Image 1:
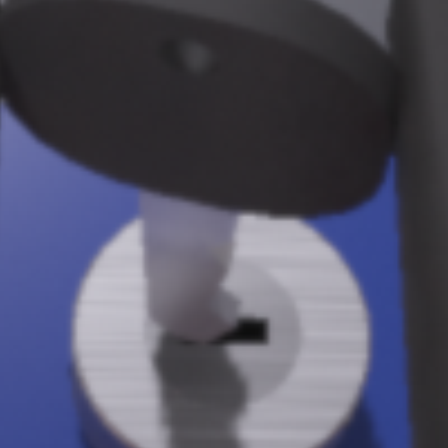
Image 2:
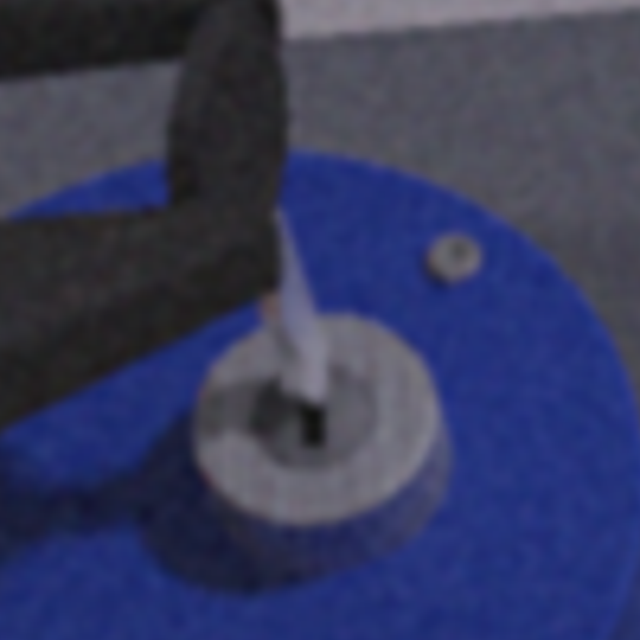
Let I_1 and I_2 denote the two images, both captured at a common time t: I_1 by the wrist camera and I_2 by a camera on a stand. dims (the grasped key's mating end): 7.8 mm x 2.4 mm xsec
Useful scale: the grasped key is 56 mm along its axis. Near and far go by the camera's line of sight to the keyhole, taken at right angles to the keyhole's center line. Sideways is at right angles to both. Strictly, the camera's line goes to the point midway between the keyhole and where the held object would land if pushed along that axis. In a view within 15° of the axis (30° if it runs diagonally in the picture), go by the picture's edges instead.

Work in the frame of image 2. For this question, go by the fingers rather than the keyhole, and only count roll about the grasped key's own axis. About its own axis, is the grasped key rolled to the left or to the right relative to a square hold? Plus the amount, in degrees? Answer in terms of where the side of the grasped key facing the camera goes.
Left, 14.7°
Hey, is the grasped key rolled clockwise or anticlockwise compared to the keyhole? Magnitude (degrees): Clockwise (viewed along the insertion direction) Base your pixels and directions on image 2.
Clockwise, 14.7°
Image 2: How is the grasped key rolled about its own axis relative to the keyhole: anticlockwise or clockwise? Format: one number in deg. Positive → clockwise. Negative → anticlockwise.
14.7
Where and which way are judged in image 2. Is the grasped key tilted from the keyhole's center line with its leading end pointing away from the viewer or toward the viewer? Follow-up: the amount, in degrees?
Toward, 4.2°
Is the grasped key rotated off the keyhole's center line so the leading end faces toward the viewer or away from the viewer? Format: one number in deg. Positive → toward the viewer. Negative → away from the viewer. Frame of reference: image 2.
4.2
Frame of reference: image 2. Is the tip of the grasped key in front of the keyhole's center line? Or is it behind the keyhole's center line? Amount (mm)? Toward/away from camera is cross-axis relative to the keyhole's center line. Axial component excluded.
Behind, 2.3 mm
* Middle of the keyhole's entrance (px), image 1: [222, 330]
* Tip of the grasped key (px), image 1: [195, 328]
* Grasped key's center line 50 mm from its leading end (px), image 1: [195, 39]
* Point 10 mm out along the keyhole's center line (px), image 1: [233, 285]
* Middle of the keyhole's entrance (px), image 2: [313, 416]
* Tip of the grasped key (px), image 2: [313, 396]
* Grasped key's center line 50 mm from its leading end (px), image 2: [213, 99]
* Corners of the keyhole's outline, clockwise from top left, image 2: [300, 385], [325, 383], [326, 447], [301, 449]
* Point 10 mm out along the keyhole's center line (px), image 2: [296, 366]
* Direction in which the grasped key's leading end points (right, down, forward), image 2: [0.04, 0.50, 0.87]
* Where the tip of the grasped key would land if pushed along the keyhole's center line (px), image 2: [313, 397]
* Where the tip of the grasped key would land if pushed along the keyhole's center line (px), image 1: [195, 329]
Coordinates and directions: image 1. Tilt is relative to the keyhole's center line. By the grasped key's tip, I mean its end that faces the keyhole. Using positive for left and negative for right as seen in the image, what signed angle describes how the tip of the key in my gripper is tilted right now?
-3.8°
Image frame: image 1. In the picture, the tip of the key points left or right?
right
